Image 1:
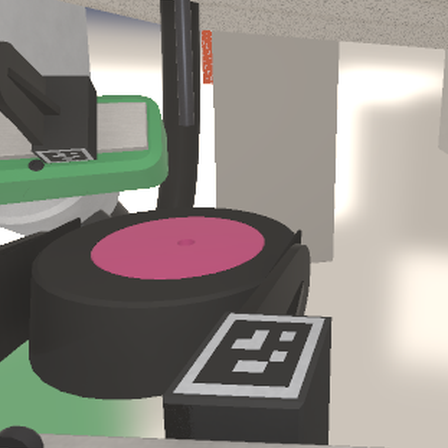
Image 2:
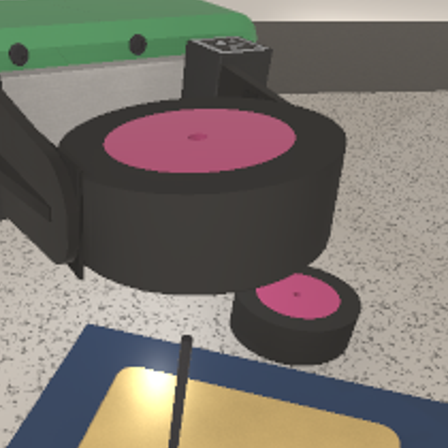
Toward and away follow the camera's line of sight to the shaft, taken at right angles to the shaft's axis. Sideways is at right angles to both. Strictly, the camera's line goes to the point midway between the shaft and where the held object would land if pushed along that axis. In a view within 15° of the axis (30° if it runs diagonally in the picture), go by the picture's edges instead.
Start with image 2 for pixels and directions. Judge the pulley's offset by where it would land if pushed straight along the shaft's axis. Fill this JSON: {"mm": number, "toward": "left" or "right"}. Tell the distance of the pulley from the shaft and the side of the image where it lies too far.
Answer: {"mm": 1.1, "toward": "left"}

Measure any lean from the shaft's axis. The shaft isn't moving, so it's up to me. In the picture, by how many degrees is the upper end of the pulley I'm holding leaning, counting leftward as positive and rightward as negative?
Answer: 6°
